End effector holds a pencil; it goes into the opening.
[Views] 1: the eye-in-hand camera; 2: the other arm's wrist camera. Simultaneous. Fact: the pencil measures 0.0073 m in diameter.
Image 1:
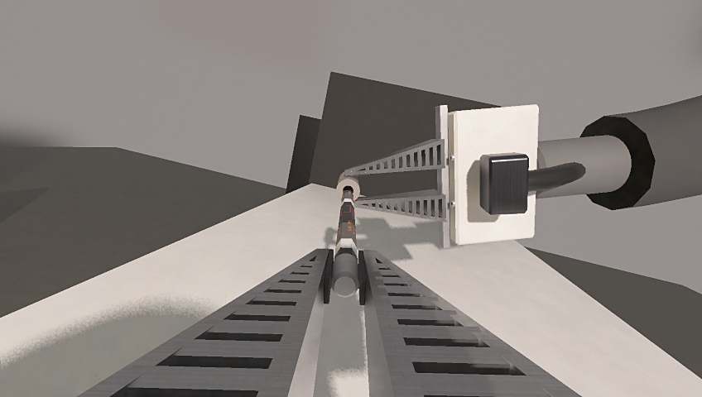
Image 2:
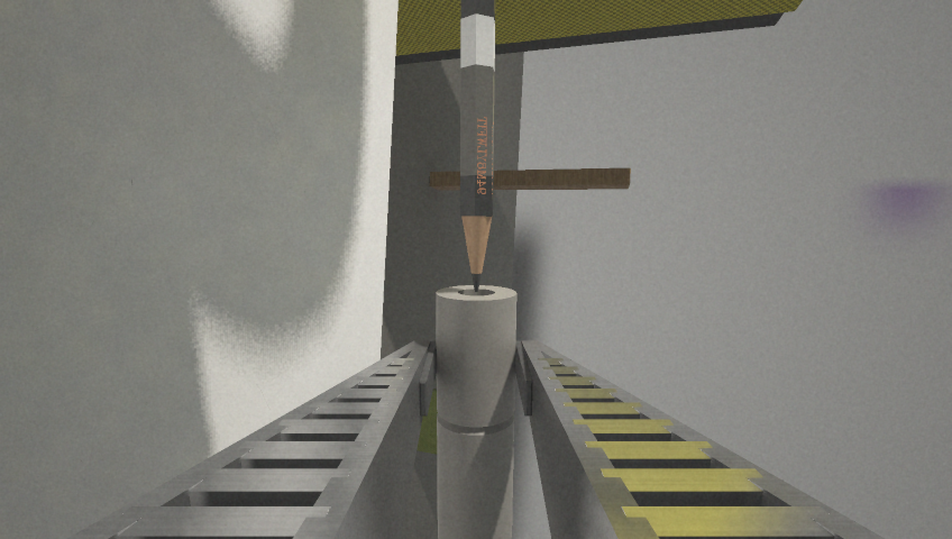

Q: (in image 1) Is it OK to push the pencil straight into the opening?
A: Yes. It's lined up and straight, so slide it straight in.
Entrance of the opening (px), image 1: (348, 190)
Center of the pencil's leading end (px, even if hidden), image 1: (348, 191)
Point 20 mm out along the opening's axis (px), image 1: (347, 196)
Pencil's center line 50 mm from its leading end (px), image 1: (347, 206)
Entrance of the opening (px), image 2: (476, 292)
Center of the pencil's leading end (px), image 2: (476, 291)
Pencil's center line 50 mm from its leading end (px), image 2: (478, 40)
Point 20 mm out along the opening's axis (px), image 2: (477, 196)
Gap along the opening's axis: 0 mm
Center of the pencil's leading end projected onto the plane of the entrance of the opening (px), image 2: (476, 292)
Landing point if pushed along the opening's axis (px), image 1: (348, 190)
